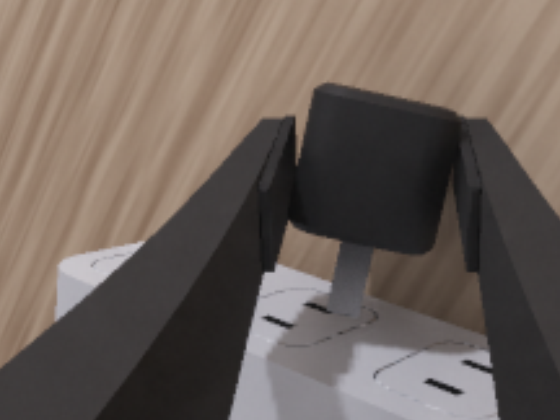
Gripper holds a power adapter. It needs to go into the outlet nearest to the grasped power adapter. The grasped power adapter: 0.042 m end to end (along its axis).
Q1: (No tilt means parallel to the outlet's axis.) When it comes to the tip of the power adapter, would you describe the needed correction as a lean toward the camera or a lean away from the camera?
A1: Away
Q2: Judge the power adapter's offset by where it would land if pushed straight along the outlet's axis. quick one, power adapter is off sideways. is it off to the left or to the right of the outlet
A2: to the right
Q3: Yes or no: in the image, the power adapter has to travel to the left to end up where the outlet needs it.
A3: Yes
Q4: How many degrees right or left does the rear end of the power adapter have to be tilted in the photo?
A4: 6° left.
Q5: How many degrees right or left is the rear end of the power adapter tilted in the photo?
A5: 6° right.
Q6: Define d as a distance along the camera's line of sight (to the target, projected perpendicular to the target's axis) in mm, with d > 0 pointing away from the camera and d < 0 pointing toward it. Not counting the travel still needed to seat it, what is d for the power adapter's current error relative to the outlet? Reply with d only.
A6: -5.7
